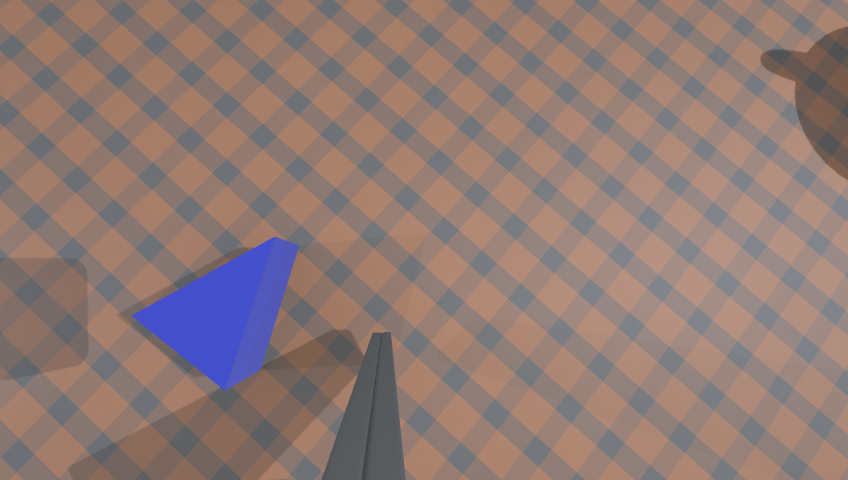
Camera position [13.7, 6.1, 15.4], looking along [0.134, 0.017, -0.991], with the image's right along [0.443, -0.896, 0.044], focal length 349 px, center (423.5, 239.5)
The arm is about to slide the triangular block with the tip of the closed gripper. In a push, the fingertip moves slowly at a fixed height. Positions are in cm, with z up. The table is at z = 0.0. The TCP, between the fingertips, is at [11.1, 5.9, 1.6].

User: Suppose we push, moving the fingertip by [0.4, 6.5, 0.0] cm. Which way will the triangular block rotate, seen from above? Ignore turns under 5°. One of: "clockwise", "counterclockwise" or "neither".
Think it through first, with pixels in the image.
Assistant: The push goes from [382, 348] to [236, 264].
In the image, it goes mostly left.
The center of mass is at [231, 309].
The push's line passes above the center of mass.
Pushing left, above the center of mass, turns it counterclockwise.
Answer: counterclockwise
